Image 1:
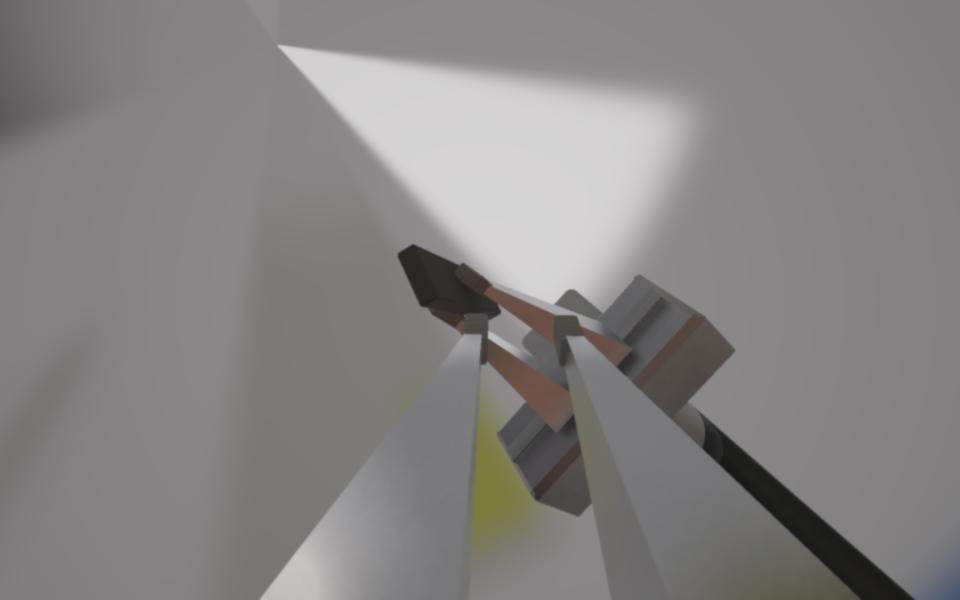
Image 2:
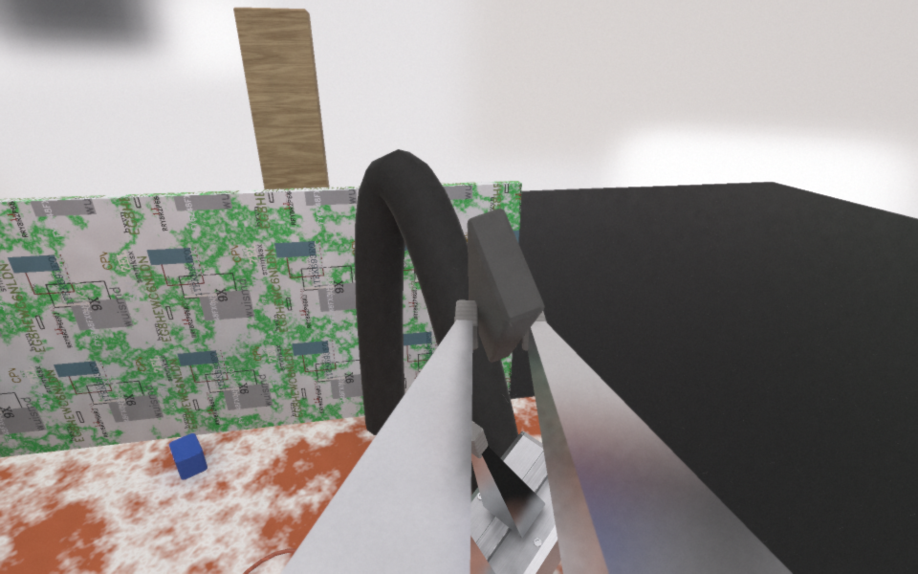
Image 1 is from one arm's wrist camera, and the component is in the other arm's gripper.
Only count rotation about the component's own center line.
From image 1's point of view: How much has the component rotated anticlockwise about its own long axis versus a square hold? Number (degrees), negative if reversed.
-21
